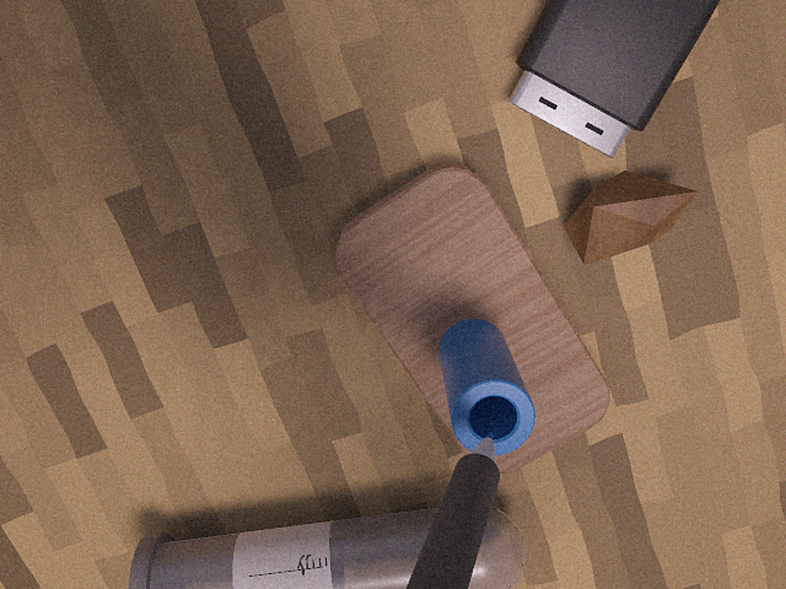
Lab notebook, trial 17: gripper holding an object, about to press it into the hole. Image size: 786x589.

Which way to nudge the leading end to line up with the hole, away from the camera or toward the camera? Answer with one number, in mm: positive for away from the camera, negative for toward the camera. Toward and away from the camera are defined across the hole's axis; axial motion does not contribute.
-1

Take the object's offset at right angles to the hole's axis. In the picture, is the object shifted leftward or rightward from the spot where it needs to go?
It's shifted leftward.

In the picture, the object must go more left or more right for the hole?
More right

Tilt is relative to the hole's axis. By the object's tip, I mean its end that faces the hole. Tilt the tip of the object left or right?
Left

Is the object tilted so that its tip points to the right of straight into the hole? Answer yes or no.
yes

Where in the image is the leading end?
[491, 433]

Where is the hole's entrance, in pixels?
[493, 419]

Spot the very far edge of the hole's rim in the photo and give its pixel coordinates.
[499, 439]

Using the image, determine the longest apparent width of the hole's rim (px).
48 px

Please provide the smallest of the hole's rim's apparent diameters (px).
43 px

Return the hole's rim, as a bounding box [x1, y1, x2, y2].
[469, 397, 517, 440]

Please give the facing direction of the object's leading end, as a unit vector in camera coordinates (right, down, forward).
[0.27, -0.30, 0.92]

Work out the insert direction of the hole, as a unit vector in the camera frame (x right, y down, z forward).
[-0.02, -0.30, 0.95]

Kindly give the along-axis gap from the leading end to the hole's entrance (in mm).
4 mm

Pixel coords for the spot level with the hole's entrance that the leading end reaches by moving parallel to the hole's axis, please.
[488, 426]
